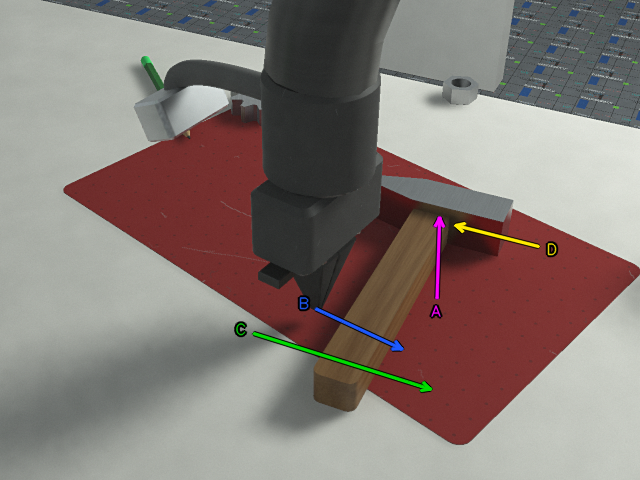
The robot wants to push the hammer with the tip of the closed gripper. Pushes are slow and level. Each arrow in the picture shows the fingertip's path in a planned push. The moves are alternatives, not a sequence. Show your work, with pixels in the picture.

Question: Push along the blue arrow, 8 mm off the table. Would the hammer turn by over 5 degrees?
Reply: Center of mass: (437, 219)
Path: (316, 309) to (401, 348)
Looking along the push, its line passes 115 mm right of the center of mass.
Pushing on the right turns it counterclockwise.
Answer: Yes.

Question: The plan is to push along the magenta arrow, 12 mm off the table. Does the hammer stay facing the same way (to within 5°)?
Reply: Center of mass: (437, 219)
Path: (437, 297) to (439, 218)
Looking along the push, its line passes 1 mm right of the center of mass.
The fingertip meets that side 74° from head-on, so it slides along it, and the force ends up left of the center of mass.
That turns it clockwise.
Answer: No.
